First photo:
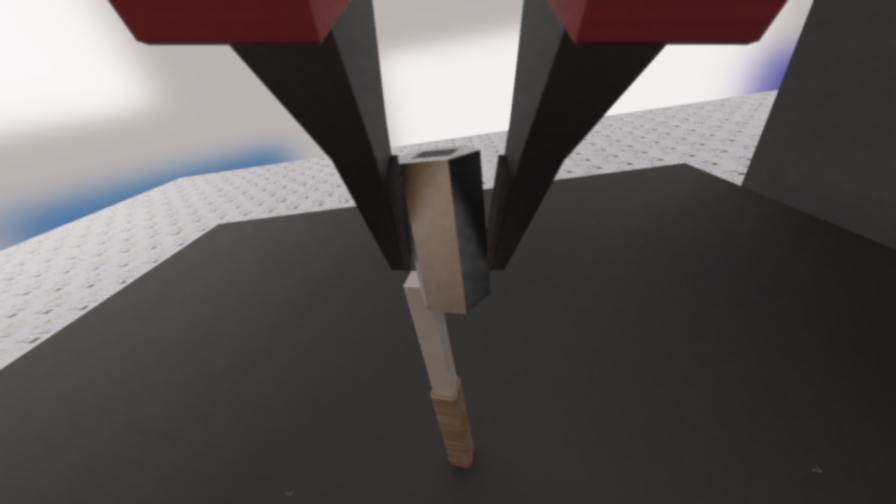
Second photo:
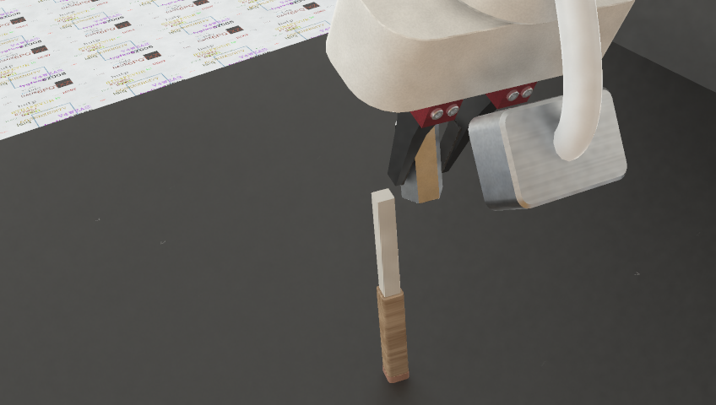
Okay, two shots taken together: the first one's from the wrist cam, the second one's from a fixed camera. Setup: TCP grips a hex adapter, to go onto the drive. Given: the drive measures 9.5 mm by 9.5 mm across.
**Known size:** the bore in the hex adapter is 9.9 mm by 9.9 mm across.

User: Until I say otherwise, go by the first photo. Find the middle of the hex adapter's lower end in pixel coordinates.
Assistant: x=454, y=292
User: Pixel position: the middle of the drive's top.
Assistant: x=419, y=278
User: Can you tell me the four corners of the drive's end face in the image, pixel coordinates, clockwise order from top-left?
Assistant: x=411, y=270, x=435, y=271, x=428, y=287, x=403, y=286
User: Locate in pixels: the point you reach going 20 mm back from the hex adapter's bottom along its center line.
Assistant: x=446, y=231
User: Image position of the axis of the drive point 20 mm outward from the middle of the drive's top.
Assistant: x=407, y=229
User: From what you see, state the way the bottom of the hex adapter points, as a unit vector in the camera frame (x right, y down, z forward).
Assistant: [0.12, 0.89, 0.45]
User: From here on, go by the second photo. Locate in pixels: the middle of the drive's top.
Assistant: x=382, y=195
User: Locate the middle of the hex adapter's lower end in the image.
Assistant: x=422, y=192
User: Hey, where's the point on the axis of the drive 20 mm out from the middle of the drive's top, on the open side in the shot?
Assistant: x=380, y=162
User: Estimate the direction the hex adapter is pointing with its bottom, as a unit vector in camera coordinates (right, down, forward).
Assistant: [0.11, 0.85, 0.52]
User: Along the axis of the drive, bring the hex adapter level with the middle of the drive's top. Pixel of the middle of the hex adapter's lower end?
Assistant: x=422, y=201
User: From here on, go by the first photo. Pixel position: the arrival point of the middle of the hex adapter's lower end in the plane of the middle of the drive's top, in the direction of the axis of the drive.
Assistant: x=457, y=306
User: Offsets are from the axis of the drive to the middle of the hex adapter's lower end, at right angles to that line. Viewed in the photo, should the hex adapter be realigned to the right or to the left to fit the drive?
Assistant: Left
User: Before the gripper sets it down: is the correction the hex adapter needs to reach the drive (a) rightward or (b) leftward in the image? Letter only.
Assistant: b
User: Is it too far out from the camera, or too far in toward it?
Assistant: Too far in toward the camera, 19 mm.
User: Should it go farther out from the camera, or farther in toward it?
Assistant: Farther out from the camera, 19 mm.
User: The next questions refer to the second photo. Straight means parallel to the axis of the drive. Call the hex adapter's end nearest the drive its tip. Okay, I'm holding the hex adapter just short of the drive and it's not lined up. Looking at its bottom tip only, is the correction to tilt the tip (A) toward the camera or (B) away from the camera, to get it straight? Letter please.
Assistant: B
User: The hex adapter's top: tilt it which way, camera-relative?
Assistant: Toward the camera.
